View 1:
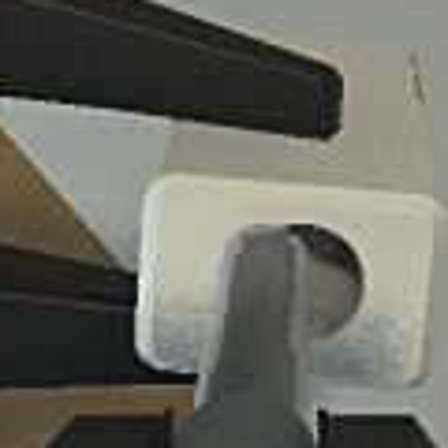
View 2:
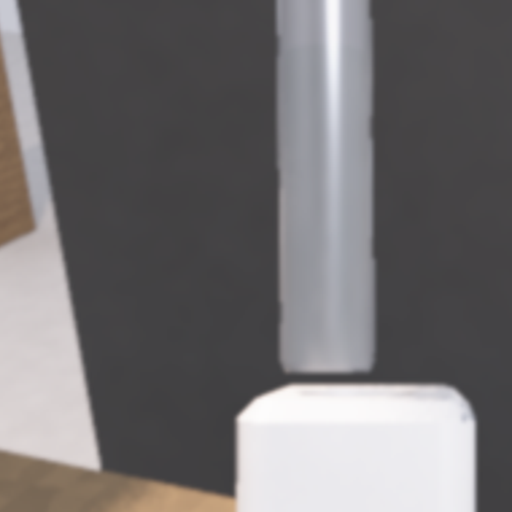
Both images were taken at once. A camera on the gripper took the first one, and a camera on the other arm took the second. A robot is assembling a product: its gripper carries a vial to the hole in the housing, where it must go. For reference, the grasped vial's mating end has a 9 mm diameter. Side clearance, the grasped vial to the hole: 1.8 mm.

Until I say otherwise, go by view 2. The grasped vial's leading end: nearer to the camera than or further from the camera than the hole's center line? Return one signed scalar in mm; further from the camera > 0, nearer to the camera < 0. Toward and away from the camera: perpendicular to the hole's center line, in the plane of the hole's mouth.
-3.7

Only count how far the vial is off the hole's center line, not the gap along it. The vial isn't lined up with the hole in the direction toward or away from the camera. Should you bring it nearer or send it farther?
Farther

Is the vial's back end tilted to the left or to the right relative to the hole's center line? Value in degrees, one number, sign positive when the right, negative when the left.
-1
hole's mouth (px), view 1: (302, 283)
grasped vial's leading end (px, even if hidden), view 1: (264, 264)
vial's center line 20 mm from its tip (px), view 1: (257, 337)
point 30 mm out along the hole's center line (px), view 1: (295, 406)
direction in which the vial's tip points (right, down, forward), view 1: [0.02, -0.25, 0.97]
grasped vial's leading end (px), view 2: (327, 370)
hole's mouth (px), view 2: (356, 392)
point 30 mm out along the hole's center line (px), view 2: (356, 96)
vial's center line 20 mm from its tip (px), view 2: (325, 167)
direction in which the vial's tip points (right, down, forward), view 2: [0.01, 1.00, -0.02]
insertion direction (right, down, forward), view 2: [0.00, 1.00, -0.01]
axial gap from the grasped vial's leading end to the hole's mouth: 2.3 mm
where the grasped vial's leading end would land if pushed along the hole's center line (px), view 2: (327, 394)
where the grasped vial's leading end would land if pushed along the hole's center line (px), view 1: (265, 256)

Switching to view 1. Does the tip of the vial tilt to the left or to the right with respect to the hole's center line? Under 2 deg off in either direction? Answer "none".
none
